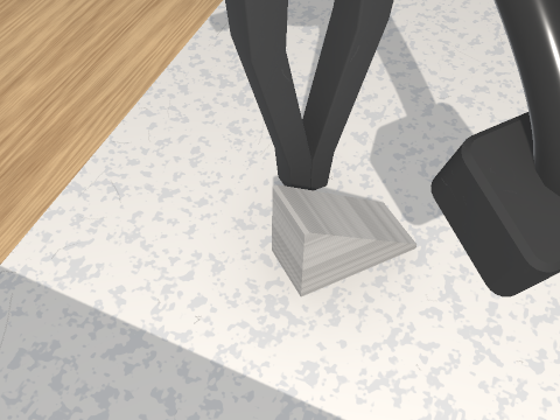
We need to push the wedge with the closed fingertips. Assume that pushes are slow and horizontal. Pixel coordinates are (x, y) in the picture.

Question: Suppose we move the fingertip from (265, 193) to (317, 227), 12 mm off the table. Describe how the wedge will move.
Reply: It slides along with almost no turn.
